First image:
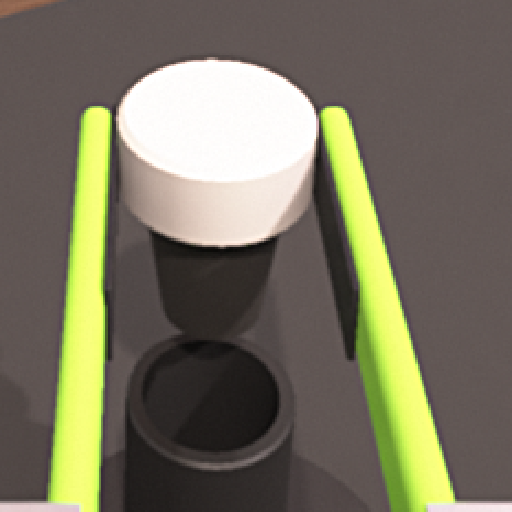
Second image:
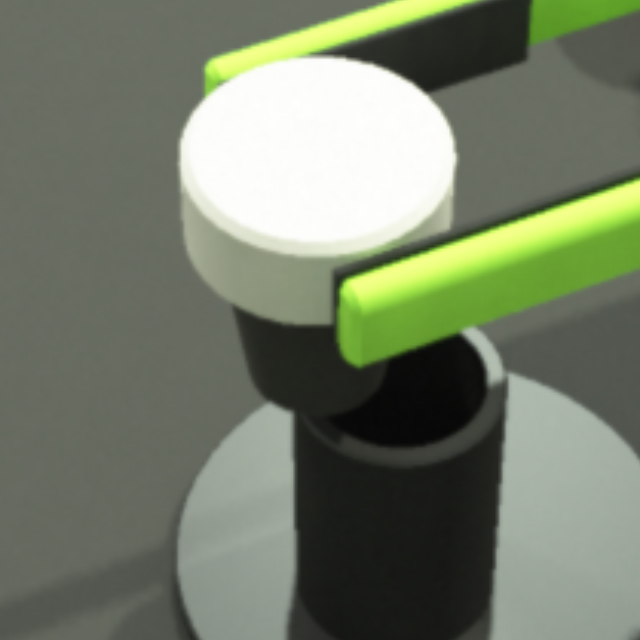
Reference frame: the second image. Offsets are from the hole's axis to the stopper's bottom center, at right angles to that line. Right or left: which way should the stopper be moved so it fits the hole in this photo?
right
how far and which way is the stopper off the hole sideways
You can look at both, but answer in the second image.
9 mm left
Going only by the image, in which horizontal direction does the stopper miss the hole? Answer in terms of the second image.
Leftward
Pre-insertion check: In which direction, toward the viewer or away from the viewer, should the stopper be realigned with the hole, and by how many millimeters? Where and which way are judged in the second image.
Away from the viewer, 4 mm
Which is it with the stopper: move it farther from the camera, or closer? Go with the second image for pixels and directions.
Move it farther from the camera, 4 mm.
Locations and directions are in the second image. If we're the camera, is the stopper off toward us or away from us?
toward us
